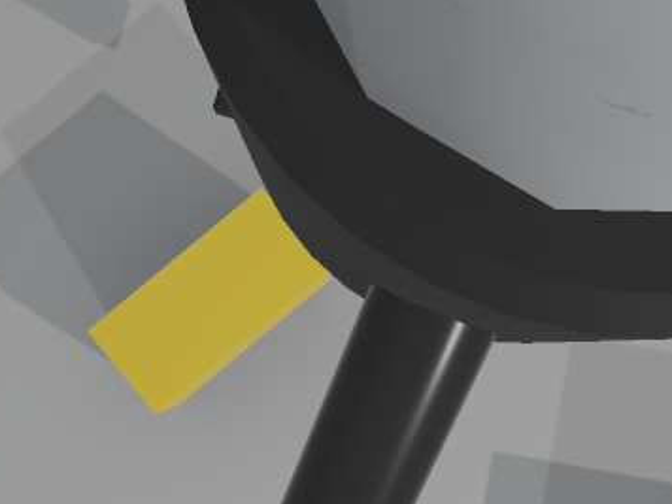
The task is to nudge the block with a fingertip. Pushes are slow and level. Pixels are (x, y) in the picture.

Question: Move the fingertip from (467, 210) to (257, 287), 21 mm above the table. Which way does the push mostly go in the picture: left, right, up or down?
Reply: left

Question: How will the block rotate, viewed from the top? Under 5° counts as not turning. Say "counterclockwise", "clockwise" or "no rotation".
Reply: no rotation
